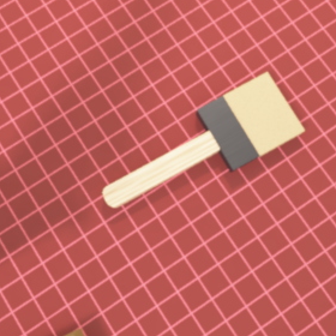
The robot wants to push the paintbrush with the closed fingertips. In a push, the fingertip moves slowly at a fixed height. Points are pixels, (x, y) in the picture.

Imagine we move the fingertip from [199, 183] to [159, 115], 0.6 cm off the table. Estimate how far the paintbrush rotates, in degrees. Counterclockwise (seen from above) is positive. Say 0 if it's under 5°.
-42
